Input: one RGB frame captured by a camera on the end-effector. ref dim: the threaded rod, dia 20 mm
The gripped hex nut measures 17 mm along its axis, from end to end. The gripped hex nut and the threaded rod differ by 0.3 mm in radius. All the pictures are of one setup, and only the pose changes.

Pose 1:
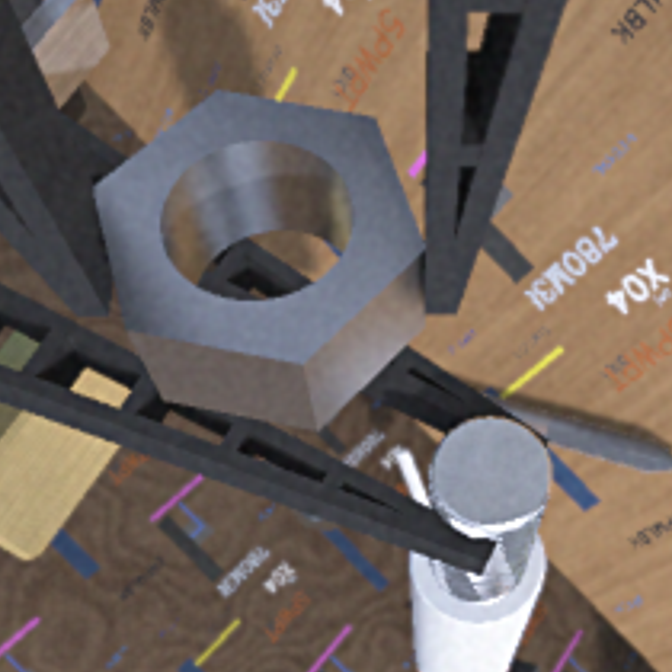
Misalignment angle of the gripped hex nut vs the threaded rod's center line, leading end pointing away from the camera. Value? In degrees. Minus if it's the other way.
0
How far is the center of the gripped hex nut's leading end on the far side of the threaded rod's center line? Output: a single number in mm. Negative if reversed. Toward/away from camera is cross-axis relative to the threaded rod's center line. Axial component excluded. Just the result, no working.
+8.6
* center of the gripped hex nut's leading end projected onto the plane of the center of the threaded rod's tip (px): (313, 432)

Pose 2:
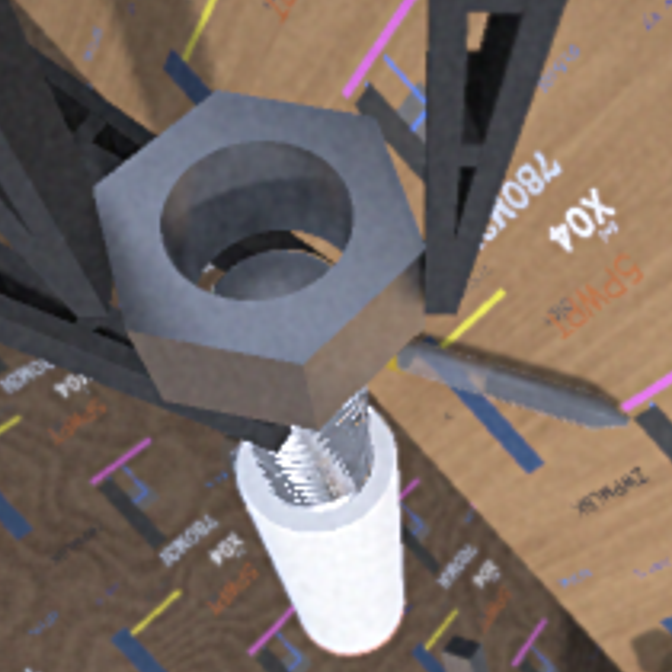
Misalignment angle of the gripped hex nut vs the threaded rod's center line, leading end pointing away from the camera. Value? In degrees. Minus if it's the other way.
0
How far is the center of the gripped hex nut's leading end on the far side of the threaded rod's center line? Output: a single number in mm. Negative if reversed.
0.0
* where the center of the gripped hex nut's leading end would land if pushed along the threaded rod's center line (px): (280, 311)

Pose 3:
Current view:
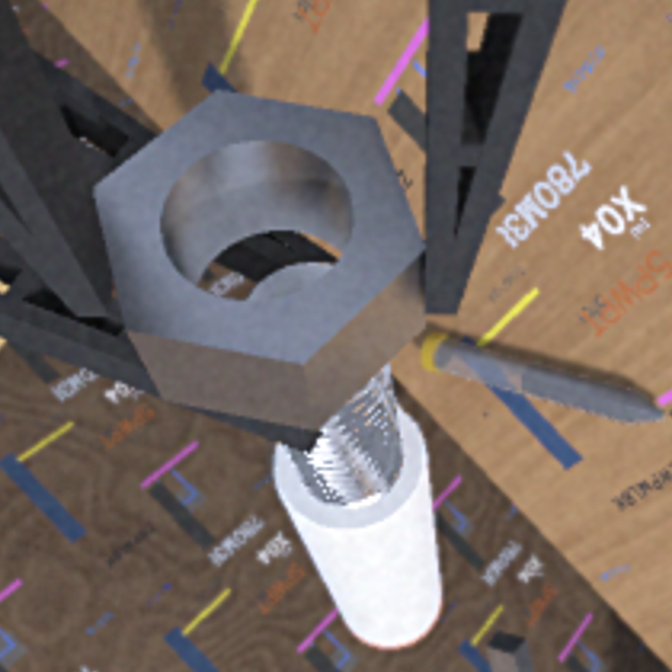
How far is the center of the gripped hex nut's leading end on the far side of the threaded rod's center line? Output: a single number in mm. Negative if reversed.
-2.1
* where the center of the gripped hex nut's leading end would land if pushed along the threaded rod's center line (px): (291, 340)

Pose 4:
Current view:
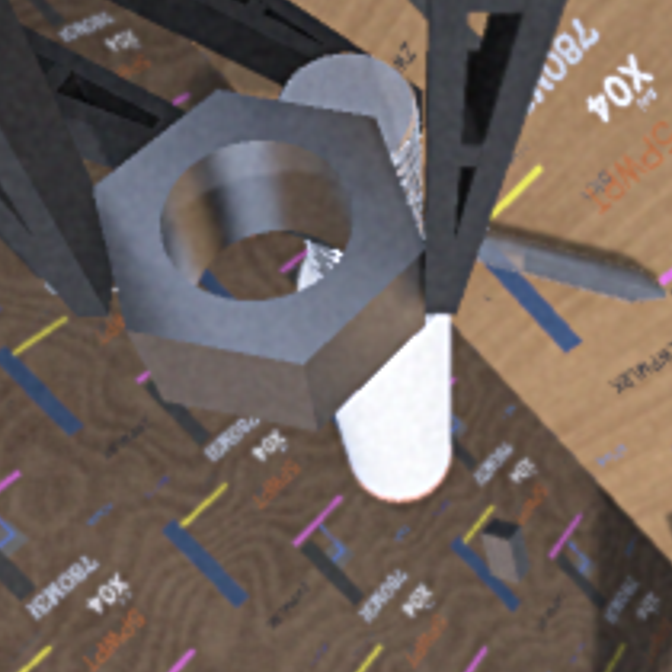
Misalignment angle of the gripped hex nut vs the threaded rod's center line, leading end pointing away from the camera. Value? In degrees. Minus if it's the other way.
-4
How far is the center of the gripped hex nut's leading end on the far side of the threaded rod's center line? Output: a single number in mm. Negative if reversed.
-26.5
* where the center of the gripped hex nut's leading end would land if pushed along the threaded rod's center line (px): (279, 306)

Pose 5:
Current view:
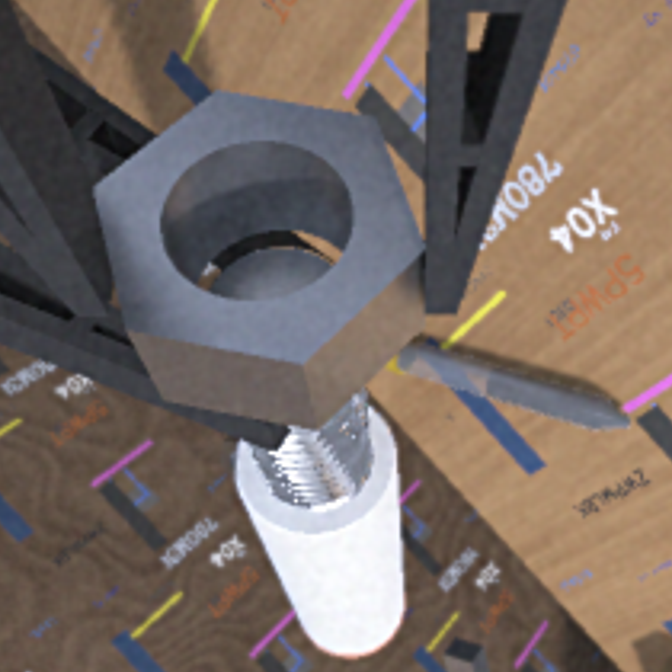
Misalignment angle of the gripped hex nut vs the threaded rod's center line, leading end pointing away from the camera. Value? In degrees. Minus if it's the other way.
0
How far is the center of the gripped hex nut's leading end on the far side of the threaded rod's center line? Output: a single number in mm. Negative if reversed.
+0.3
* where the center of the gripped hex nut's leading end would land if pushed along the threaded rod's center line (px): (279, 306)

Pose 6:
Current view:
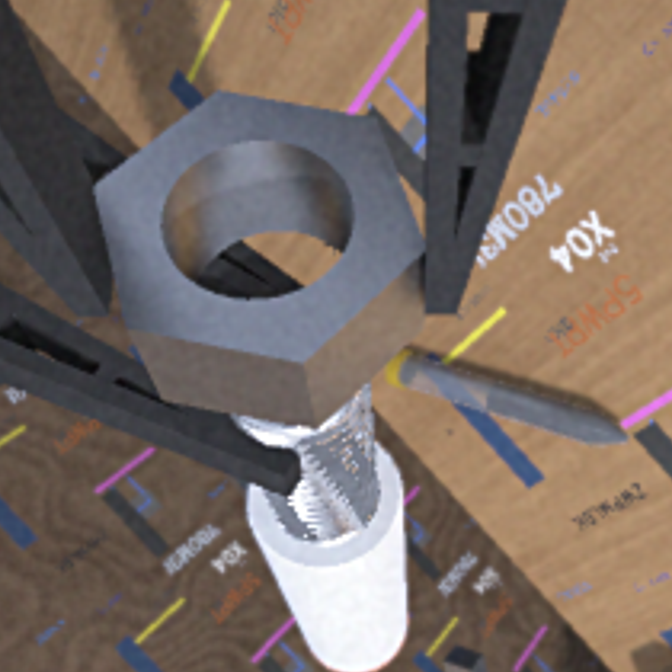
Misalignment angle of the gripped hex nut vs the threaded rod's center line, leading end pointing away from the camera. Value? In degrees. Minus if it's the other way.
0
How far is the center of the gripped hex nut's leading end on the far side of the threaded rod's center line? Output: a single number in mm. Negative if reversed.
+3.8
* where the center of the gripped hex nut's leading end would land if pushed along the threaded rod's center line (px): (286, 339)

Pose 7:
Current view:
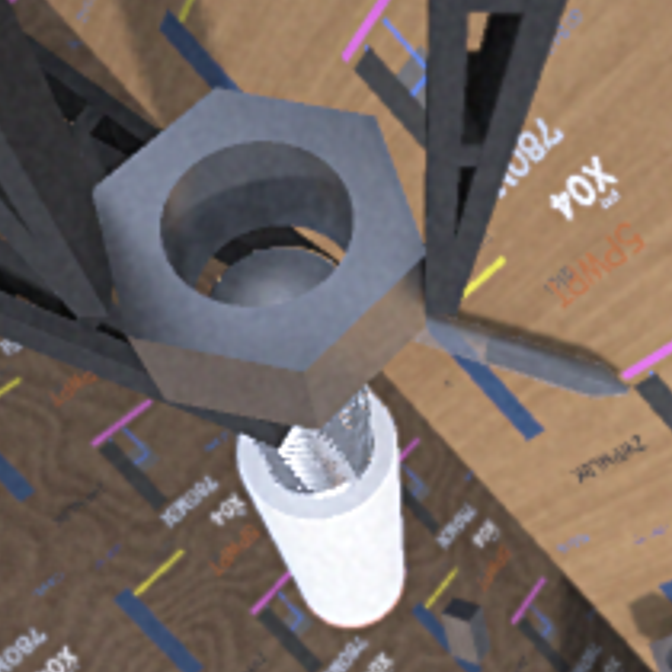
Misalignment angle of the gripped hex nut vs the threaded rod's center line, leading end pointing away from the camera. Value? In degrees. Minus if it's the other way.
0
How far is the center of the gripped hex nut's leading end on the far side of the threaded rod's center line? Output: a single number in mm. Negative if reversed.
+0.2
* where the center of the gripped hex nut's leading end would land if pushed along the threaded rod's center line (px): (280, 308)

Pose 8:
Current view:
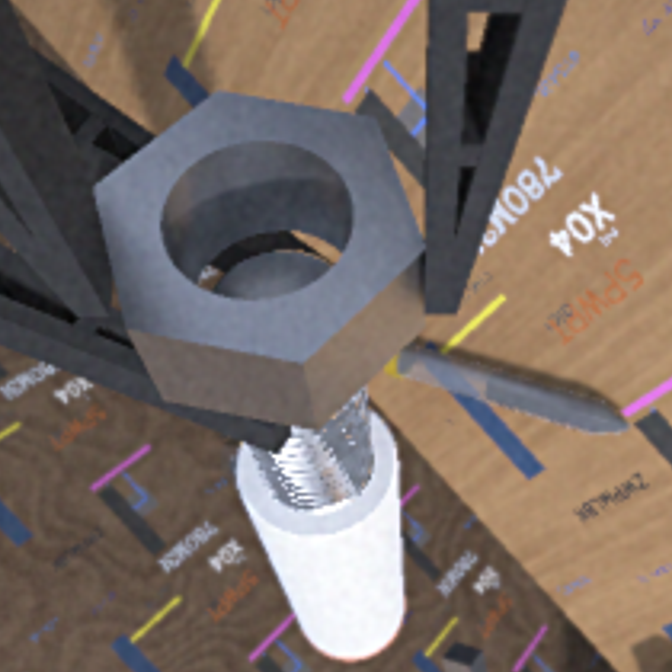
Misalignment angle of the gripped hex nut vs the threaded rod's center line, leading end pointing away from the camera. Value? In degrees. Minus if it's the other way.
0
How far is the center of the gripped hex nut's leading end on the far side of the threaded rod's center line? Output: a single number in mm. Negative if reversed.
+0.2
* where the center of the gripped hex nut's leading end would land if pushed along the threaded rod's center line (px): (279, 310)
